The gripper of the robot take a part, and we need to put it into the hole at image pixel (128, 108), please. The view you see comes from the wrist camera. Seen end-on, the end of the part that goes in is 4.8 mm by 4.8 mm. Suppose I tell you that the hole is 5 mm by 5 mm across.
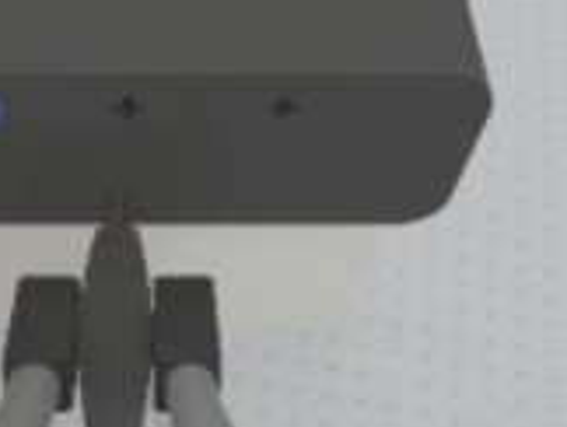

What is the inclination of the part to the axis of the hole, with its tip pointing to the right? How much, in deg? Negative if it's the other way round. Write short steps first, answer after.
Tip at [118, 197]
30 mm back along its center line: [114, 349]
If it were straight, that would be at [114, 349]
The difference has a component of 0.0 px to the left
At about 6.13 px/mm, that's 0.0 / 6.13 = 0.0 mm
Its rear end leans asin(0.0 / 30) = 0° that way
Final answer: 0
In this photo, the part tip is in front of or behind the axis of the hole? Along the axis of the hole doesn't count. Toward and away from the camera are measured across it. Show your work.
Tip at [118, 197], hole at [128, 108]
Gap along the axis ≈ 9.1 mm
Pushed straight in, it lands at [119, 156]
Its miss has a component of 48.2 px away from the viewer
Scale that way ≈ 3.42 px/mm
Offset = 48.2 / 3.42 = 14.1 mm
Final answer: behind
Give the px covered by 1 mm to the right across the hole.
5.8
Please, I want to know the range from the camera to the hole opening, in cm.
16.7 cm
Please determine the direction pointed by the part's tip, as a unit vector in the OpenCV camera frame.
[0.00, -0.83, 0.55]
